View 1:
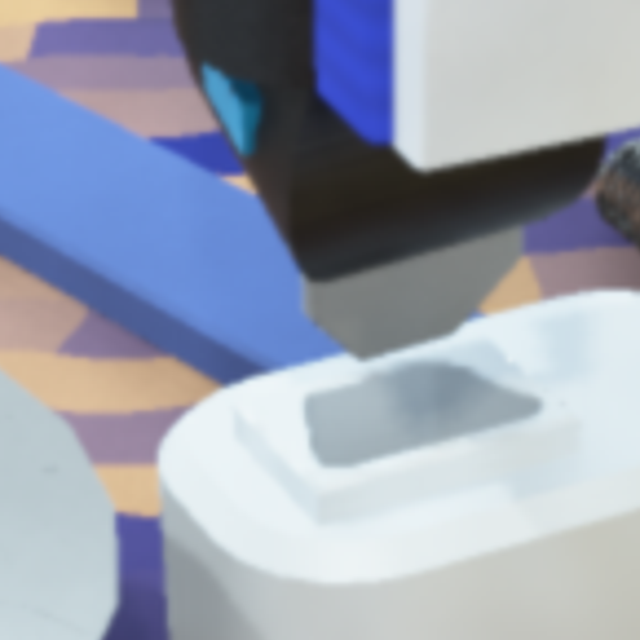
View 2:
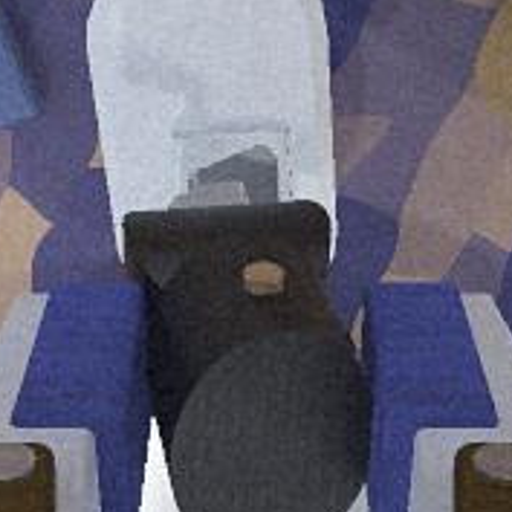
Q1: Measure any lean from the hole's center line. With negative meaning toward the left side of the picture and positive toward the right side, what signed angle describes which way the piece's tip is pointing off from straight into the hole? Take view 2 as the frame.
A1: -13°

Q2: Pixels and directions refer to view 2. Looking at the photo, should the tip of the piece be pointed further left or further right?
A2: It should be pointed further right.

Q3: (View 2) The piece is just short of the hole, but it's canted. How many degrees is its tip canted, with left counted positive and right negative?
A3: +13°

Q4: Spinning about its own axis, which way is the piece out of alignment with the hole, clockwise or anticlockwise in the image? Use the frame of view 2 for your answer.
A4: It's out clockwise.

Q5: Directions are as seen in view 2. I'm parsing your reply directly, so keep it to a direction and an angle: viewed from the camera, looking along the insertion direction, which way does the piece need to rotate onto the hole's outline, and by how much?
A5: counterclockwise 6°

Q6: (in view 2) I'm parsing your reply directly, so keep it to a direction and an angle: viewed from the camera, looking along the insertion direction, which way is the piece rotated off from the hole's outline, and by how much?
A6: clockwise 6°

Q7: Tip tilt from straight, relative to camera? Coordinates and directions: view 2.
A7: 5° toward the camera.

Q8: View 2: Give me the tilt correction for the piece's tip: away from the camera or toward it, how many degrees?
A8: Away from the camera, 5°

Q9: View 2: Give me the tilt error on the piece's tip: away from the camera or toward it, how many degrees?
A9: Toward the camera, 5°

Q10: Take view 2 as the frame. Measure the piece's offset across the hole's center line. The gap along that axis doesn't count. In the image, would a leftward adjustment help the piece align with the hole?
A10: No

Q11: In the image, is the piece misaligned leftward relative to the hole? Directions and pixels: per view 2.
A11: Yes

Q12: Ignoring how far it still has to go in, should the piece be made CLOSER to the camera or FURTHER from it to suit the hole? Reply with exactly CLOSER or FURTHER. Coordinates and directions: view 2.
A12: FURTHER
